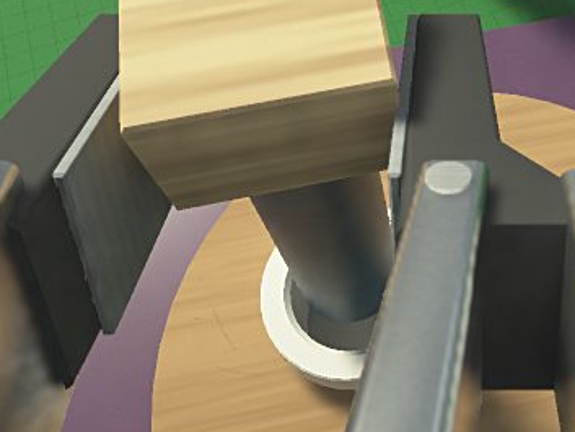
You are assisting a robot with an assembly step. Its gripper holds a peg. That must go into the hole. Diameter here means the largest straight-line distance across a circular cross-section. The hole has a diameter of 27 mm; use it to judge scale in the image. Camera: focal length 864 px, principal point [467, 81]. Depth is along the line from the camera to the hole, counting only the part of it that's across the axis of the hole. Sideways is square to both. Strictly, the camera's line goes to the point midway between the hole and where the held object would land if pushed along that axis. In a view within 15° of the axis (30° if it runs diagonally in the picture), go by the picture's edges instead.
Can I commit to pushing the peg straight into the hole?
Yes. It's lined up and straight, so slide it straight in.
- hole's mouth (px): [351, 286]
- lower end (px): [349, 273]
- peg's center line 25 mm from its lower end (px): [334, 230]
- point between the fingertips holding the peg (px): [297, 86]
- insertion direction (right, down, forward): [0.00, 0.51, 0.86]
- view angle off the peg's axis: 20 degrees
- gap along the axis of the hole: 4.3 mm
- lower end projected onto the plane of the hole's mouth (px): [351, 279]
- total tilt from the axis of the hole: 0 degrees
